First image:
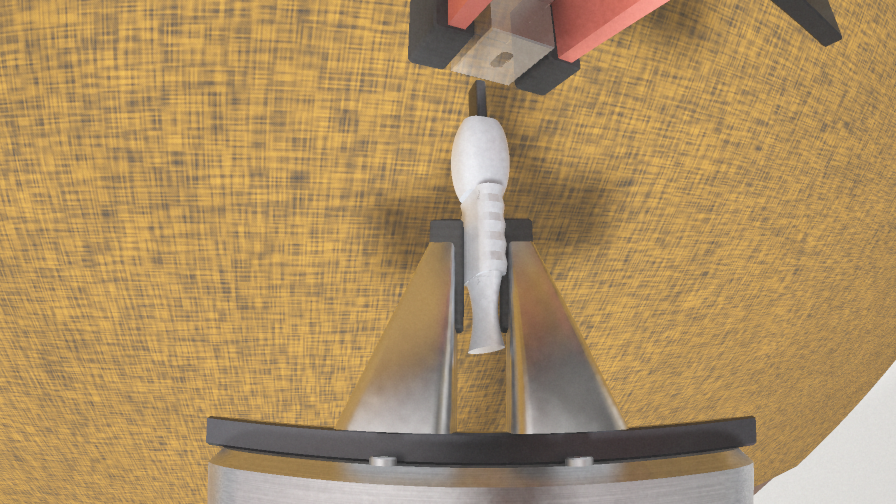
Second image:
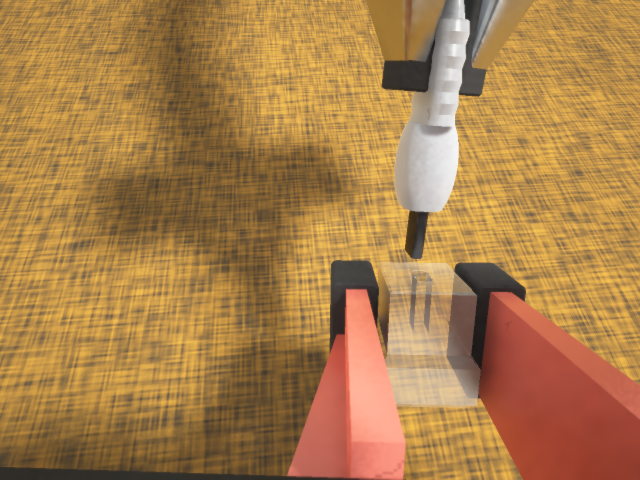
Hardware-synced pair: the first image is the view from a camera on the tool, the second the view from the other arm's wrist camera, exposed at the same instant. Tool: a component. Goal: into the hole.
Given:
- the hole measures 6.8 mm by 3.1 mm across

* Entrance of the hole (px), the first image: (501, 60)
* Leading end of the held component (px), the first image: (476, 87)
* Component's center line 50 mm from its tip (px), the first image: (484, 292)
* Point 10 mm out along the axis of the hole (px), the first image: (502, 98)
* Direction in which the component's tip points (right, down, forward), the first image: [-0.01, -0.95, 0.31]
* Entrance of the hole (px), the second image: (422, 275)
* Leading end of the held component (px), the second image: (413, 253)
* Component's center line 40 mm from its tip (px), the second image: (438, 66)
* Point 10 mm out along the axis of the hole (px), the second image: (425, 227)
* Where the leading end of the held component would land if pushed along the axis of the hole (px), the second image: (412, 260)
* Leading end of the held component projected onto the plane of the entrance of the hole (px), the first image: (476, 82)

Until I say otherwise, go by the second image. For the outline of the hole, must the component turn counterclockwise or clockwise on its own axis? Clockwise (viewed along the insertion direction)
Clockwise

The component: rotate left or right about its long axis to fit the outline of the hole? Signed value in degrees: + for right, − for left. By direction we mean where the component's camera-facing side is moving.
-7.7

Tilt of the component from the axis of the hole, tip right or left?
Left

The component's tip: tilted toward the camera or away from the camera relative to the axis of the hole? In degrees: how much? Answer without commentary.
Away, 6.2 degrees

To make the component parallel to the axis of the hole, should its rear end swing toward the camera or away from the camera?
Away

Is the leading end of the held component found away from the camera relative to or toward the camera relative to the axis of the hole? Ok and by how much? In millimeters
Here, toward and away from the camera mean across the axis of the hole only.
Away, 11.2 mm

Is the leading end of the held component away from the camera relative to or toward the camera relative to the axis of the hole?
Away

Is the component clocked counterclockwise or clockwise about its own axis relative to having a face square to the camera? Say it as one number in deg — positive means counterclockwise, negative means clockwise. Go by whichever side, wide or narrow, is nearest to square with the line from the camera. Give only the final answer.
+20.6

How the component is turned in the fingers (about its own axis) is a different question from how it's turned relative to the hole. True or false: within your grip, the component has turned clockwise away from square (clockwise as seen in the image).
True

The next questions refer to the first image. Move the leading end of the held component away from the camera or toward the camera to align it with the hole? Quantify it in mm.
Toward, 9.8 mm

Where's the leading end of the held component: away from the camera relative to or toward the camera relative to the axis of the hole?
Away
